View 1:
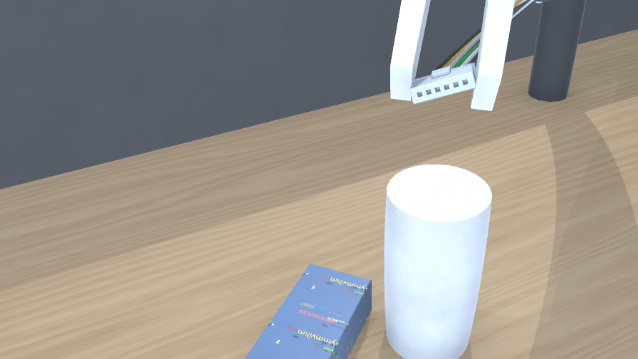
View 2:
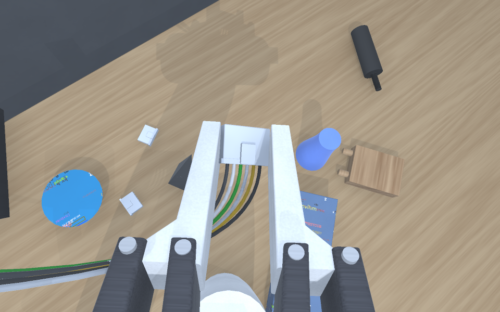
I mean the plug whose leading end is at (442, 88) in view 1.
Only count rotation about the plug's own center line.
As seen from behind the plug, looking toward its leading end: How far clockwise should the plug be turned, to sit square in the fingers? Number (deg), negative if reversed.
-22
